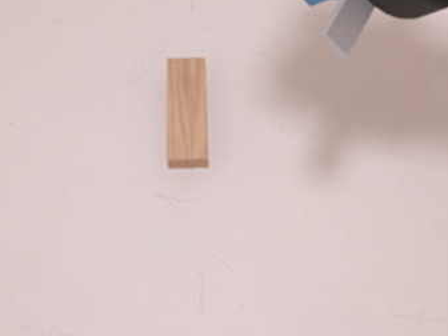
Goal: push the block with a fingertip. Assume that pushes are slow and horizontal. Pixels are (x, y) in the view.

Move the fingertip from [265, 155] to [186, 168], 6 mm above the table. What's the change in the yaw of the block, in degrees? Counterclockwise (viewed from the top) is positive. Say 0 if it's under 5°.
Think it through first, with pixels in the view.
In the view, it goes mostly left.
The center of mass is at [187, 112].
The push's line passes below the center of mass.
Pushing left, below the center of mass, turns it clockwise.
Answer: -24
